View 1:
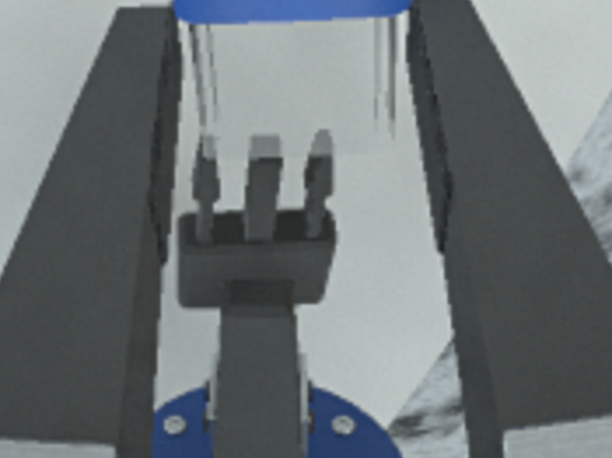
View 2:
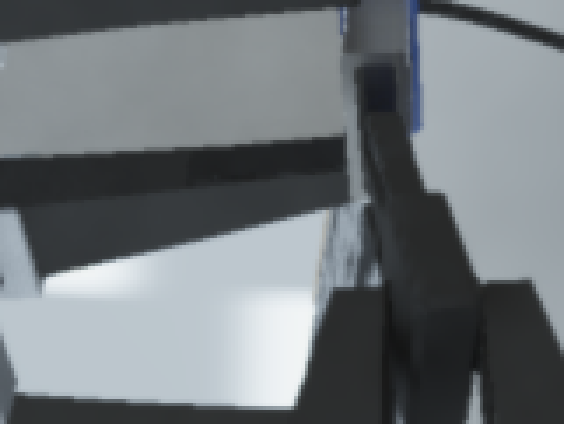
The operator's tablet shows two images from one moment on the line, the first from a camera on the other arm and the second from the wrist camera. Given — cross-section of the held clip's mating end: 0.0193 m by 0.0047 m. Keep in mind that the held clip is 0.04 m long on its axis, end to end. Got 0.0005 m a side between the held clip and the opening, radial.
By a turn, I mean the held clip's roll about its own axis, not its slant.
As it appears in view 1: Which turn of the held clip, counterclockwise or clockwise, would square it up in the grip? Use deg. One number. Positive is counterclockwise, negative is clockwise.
-6.0
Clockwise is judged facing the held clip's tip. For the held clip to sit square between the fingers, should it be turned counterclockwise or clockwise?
Clockwise
